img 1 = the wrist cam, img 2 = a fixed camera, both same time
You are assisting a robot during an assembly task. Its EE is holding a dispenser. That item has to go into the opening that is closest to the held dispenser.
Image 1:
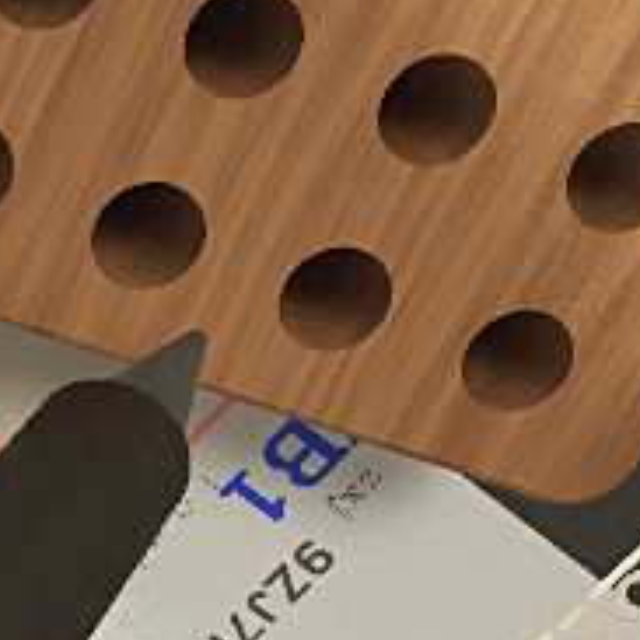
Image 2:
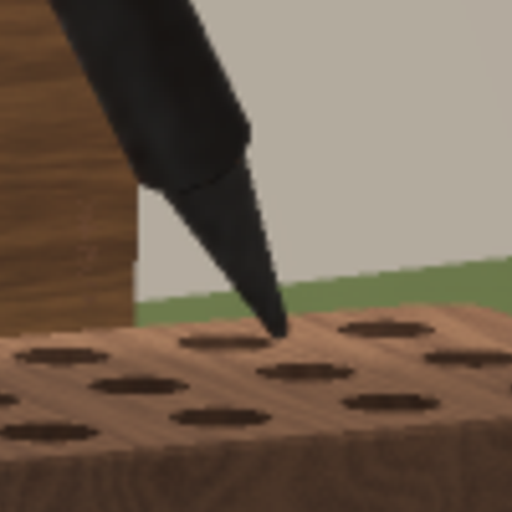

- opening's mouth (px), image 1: [148, 236]
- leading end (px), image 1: [196, 339]
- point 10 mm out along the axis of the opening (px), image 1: [192, 281]
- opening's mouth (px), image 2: [220, 417]
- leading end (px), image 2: [281, 333]
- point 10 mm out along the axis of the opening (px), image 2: [222, 306]
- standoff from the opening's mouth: 8 mm
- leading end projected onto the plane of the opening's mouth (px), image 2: [279, 423]
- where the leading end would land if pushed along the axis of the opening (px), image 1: [161, 300]
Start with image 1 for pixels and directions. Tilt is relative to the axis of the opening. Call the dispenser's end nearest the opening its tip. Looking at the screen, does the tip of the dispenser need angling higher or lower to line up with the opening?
Lower
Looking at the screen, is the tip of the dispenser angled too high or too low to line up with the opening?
Too high
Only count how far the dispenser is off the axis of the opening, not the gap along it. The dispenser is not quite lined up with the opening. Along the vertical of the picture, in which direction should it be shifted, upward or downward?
Upward
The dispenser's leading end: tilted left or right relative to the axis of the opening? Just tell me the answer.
right
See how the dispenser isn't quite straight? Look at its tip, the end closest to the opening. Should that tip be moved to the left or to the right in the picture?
Left
